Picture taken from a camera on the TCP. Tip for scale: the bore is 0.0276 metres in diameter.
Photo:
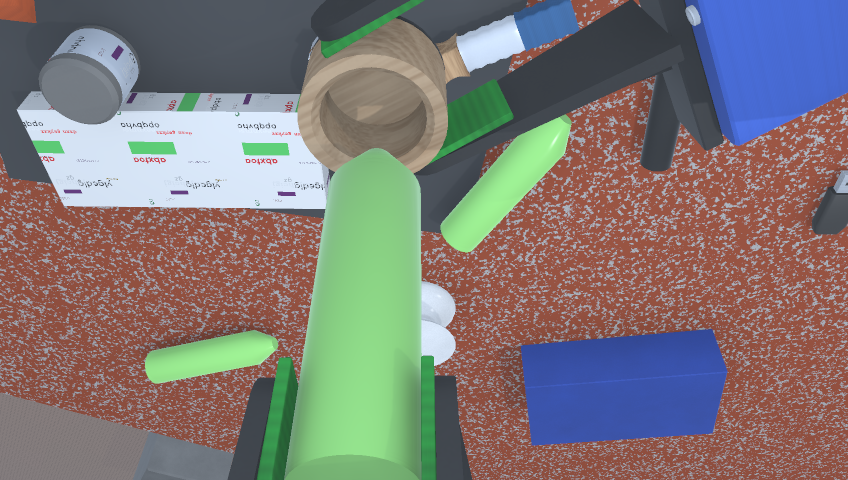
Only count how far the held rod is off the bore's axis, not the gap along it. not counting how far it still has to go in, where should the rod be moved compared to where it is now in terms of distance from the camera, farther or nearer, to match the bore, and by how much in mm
nearer, 10.8 mm
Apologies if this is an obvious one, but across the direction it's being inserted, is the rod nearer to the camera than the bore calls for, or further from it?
further
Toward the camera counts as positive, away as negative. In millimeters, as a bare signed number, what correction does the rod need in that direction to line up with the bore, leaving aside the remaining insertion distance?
10.8
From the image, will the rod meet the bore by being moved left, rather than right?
Yes
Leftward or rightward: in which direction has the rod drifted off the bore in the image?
Rightward
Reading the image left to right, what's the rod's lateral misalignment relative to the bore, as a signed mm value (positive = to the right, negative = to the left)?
+1.9 mm
